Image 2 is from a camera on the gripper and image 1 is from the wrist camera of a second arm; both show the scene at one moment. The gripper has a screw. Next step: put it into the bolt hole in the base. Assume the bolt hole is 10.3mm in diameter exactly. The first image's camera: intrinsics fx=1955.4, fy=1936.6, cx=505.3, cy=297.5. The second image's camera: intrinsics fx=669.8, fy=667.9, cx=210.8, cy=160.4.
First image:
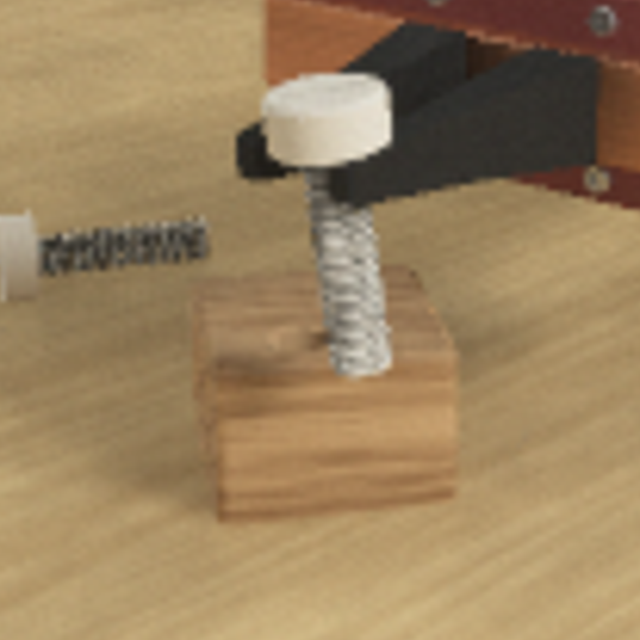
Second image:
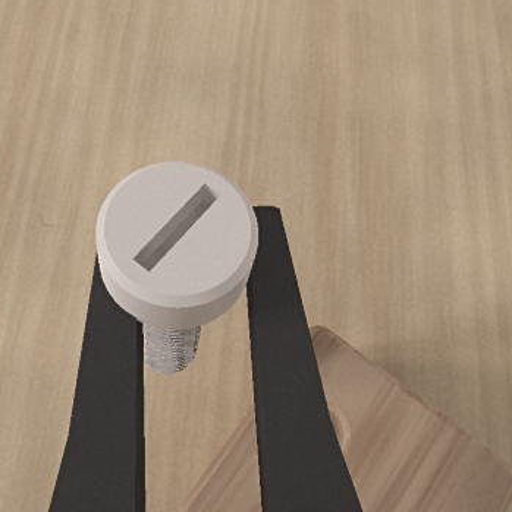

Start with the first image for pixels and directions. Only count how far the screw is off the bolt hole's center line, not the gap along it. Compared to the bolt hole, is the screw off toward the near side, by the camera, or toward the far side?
Toward the near side, 27.2 mm.
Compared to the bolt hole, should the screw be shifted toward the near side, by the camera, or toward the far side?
Toward the far side, 27.2 mm.
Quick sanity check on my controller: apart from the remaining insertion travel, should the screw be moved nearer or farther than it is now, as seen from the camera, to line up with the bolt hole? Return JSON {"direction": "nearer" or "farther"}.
{"direction": "farther"}
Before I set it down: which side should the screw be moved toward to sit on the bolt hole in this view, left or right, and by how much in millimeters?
Left, 9.5 millimeters
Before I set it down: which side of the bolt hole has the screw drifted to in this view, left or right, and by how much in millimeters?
Right, 9.5 millimeters
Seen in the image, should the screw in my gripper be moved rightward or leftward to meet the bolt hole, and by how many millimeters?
Leftward, 9.5 mm
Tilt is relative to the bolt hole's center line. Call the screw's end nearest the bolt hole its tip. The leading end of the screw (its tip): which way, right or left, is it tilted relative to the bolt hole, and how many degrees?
Right, 6.4°
